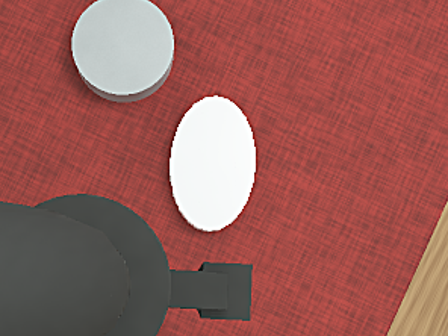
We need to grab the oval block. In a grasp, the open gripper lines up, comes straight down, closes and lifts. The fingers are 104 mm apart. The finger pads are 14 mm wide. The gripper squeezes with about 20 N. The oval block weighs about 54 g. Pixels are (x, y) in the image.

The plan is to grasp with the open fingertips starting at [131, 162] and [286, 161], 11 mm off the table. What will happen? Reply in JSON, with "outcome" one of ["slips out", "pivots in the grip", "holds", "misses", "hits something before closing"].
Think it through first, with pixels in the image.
Way in: clear.
The fingers overlap it by 4 mm from their tips.
Width at the pads: 56 mm
Once gripped, the pads press on it head-on.
Weight: about 54 g
Center of mass: [212, 164], 1 mm horizontally from the middle of where it's gripped
The pads can hold that.
Answer: {"outcome": "holds"}
